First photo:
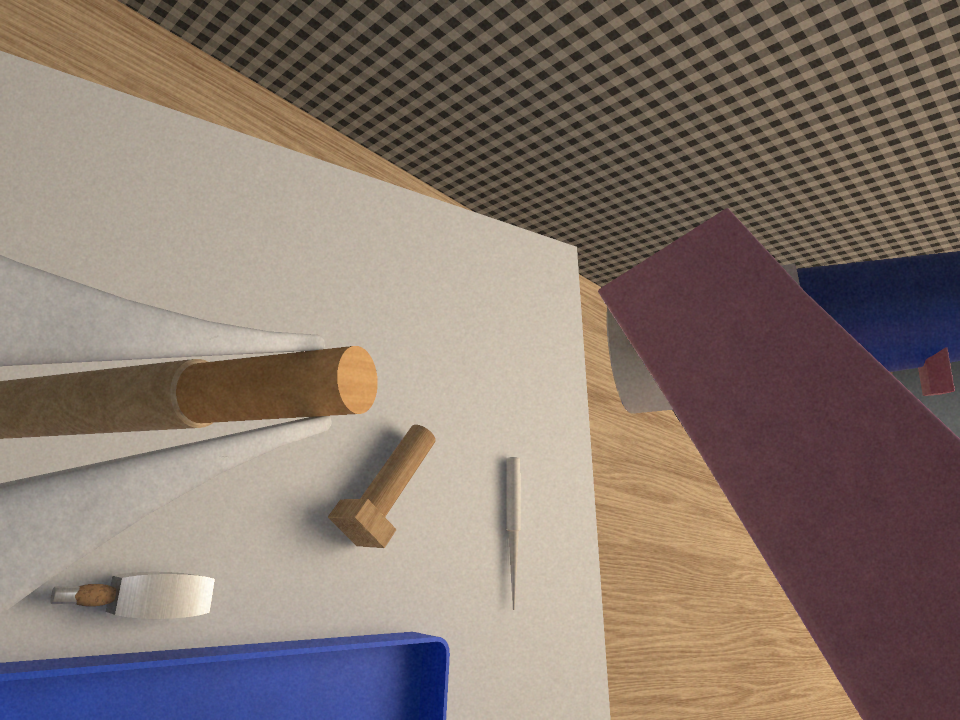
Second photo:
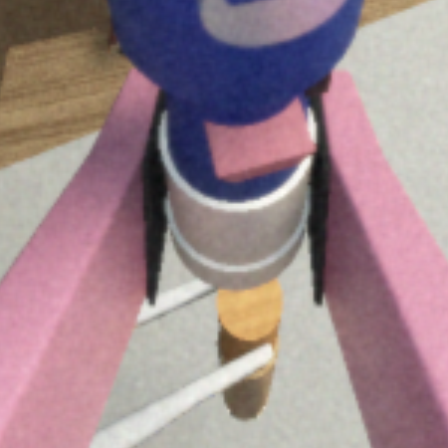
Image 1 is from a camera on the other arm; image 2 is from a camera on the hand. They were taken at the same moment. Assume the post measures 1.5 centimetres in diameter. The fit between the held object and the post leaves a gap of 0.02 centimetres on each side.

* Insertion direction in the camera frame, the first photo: [-0.90, 0.08, 0.42]
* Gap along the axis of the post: 59 mm
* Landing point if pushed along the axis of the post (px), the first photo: (351, 375)
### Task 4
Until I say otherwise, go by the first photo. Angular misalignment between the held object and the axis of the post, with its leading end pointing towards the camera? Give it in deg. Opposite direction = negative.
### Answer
1
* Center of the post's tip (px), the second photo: (249, 300)
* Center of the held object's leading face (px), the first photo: (622, 351)
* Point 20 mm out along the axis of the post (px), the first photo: (438, 373)
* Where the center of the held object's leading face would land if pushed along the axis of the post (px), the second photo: (239, 300)
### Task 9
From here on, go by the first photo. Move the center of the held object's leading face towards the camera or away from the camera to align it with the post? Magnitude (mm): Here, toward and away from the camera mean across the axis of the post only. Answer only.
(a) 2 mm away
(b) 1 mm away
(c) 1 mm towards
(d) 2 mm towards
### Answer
a
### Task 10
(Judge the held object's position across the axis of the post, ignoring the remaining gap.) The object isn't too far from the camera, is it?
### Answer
No, it isn't.
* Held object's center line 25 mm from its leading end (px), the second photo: (237, 145)
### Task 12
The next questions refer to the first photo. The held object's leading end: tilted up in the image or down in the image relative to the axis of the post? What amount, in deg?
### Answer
3° down
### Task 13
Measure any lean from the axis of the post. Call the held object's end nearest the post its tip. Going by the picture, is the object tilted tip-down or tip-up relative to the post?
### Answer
tip-down
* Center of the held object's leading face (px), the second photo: (238, 214)
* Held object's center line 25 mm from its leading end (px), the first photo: (772, 331)
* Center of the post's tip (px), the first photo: (358, 379)
